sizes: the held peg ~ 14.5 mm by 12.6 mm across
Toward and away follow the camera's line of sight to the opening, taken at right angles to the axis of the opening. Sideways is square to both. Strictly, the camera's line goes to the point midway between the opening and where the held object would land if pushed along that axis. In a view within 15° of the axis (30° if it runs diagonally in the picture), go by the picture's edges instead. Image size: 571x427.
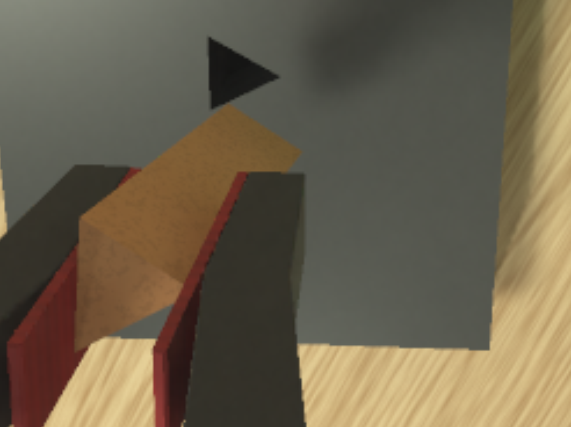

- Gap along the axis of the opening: 19.2 mm

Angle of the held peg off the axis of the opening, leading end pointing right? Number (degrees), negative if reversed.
8

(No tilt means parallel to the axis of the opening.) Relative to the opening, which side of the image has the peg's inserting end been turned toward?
Right
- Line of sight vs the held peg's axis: 20 deg

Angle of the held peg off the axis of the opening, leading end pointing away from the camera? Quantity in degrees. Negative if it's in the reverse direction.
14

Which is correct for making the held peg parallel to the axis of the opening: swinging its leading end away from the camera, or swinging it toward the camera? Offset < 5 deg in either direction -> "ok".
Toward
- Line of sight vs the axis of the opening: 30 deg

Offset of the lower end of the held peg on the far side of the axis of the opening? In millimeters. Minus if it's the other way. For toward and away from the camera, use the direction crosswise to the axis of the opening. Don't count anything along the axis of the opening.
0.0
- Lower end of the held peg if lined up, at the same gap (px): (204, 129)
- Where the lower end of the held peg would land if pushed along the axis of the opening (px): (274, 92)
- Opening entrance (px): (233, 74)
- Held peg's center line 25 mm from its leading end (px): (205, 196)
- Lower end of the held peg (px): (251, 148)
